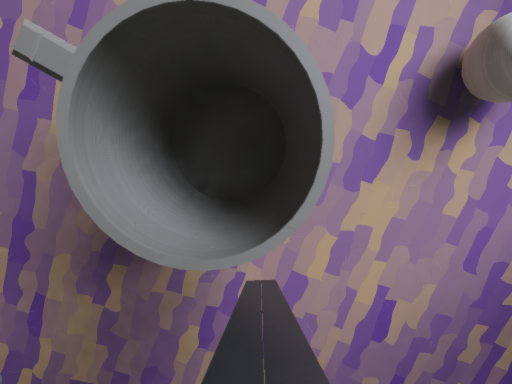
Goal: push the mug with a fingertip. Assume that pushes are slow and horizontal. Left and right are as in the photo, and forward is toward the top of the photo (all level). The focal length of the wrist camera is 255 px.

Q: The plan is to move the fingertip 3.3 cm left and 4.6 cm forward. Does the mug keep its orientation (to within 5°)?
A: No

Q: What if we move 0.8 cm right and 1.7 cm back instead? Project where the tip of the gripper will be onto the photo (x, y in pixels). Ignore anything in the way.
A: (276, 315)

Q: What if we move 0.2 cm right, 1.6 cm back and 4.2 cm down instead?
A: (263, 274)

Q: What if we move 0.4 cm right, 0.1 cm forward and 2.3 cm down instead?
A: (267, 263)

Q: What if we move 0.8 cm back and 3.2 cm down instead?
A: (260, 271)
